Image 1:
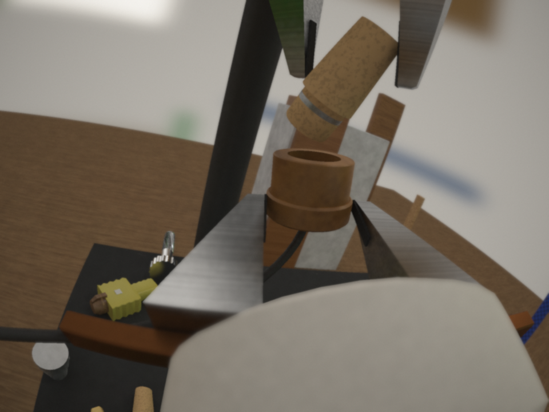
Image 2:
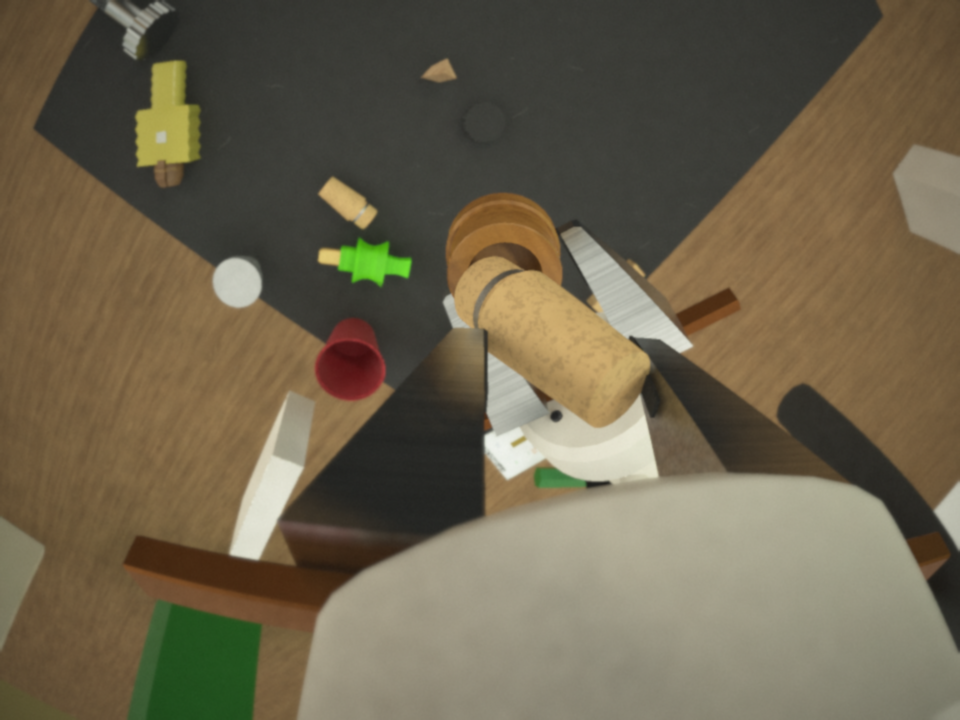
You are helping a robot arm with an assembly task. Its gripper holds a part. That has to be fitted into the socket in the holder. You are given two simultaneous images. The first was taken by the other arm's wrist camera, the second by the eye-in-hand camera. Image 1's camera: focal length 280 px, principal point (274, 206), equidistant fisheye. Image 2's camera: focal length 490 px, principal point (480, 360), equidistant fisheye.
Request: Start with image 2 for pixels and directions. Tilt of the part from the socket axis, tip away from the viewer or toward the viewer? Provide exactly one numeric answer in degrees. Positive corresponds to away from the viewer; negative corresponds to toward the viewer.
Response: -4
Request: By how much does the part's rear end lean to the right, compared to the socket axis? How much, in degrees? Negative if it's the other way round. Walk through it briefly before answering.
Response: Tip at (484, 290)
30 mm back along its center line: (565, 349)
If it were straight, that would be at (484, 360)
The difference has a component of 83.6 px to the right
At about 4.92 px/mm, that's 83.6 / 4.92 = 17.0 mm
Its rear end leans asin(17.0 / 30) = 35° that way, so its tip points to the left
=> 35
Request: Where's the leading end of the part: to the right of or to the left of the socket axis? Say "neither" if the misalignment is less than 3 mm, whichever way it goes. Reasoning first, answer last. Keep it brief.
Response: Tip at (484, 290), socket at (504, 277)
Gap along the axis ≈ 10.5 mm
Pushed straight in, it lands at (484, 272)
Its miss has a component of 19.8 px to the left
Scale that way ≈ 3.73 px/mm
Offset = 19.8 / 3.73 = 5.3 mm
=> Left
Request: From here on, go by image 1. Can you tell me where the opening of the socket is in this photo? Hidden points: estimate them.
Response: (314, 155)
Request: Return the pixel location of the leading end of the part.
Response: (305, 126)
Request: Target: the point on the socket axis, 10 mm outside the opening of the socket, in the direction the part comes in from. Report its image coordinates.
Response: (317, 129)
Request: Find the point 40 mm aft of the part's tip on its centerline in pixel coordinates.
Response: (371, 44)
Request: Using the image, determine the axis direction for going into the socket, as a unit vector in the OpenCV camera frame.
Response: [-0.07, 0.93, 0.36]
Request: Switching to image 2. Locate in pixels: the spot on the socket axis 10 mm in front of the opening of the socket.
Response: (506, 294)
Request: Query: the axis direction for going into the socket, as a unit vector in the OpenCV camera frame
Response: [0.01, -0.58, 0.81]
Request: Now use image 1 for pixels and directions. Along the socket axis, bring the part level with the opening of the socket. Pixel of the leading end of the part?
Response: (303, 152)
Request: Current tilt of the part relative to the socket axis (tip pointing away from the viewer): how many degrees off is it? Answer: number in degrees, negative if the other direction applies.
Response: 17
